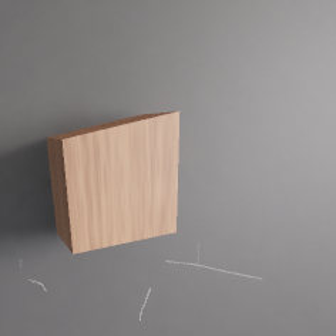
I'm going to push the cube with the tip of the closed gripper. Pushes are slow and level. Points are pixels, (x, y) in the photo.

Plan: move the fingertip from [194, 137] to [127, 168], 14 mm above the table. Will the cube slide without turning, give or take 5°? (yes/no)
yes
